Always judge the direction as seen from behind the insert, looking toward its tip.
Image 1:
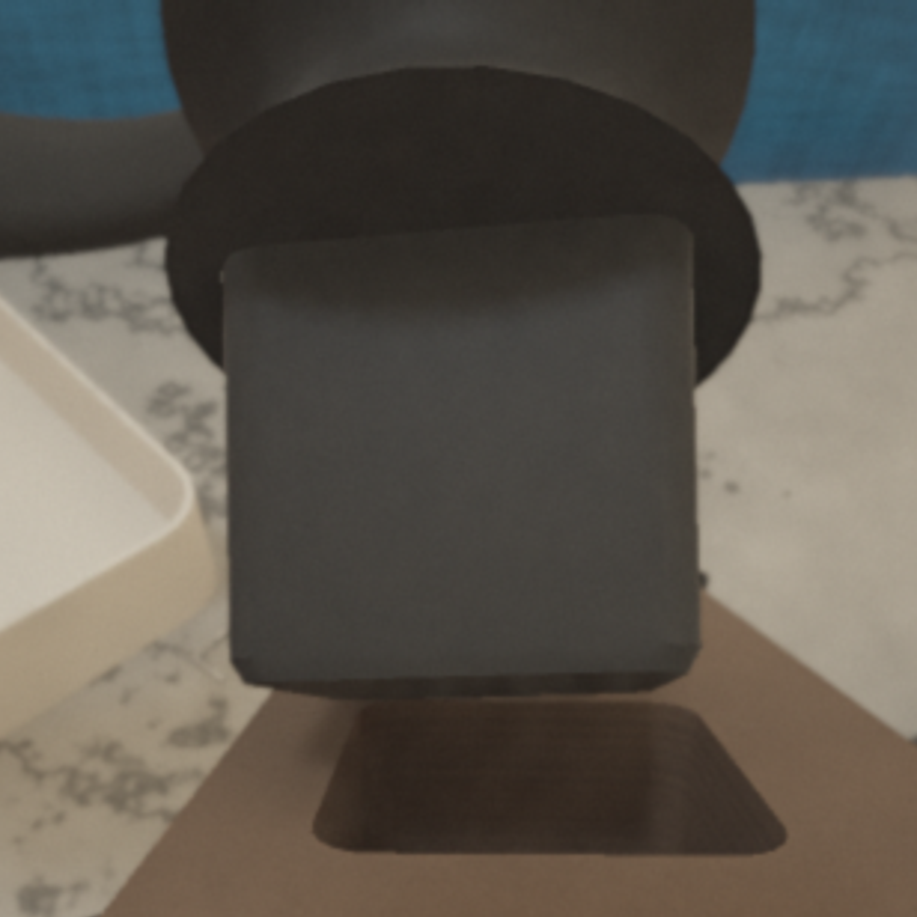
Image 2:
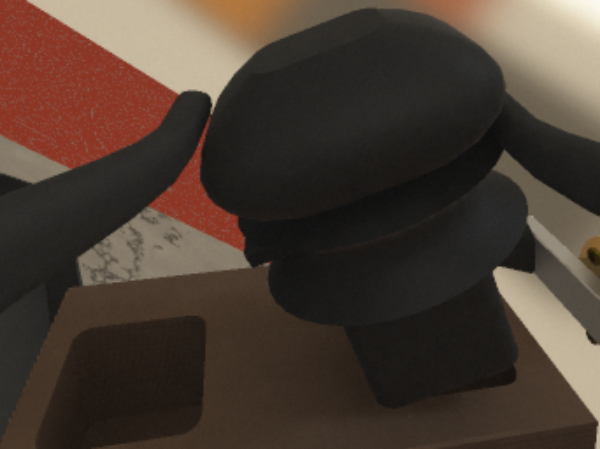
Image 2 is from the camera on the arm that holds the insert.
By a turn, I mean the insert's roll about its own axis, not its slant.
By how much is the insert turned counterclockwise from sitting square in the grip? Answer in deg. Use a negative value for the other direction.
3
